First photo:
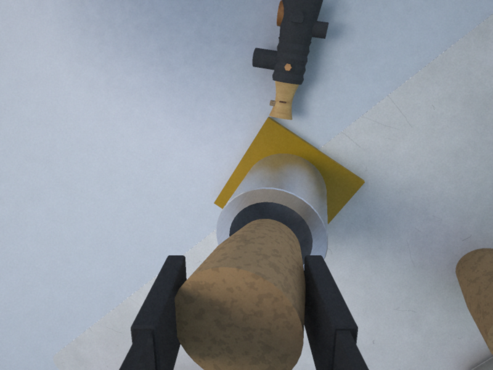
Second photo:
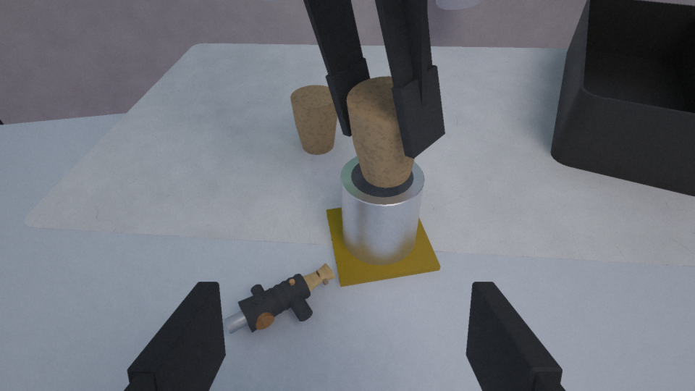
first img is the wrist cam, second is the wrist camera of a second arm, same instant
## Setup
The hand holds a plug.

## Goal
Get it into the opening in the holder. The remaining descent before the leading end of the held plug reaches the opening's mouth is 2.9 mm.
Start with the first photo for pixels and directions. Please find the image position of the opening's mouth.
(269, 240)
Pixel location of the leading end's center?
(267, 250)
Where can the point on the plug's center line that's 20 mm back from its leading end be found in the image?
(256, 276)
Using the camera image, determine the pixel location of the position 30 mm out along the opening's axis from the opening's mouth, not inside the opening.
(254, 290)
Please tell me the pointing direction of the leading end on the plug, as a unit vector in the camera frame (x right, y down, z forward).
[0.25, -0.25, 0.94]
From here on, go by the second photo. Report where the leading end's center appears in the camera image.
(386, 169)
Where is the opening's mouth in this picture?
(382, 175)
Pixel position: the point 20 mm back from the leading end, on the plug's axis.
(386, 141)
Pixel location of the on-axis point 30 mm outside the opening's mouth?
(384, 128)
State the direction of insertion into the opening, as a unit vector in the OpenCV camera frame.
[0.02, 0.73, 0.69]
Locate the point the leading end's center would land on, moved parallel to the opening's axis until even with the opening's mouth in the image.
(386, 173)
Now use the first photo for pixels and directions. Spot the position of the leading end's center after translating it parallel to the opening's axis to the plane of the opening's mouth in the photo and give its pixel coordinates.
(268, 246)
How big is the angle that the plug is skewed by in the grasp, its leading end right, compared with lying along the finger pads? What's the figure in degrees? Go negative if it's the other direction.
14
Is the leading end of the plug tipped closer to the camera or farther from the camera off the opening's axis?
Farther
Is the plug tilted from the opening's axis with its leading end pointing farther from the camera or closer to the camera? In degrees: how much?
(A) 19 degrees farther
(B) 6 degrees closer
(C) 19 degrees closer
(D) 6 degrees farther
D
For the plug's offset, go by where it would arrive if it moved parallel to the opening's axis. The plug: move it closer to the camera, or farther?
Closer
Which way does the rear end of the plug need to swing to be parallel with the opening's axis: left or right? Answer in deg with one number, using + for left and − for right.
-3
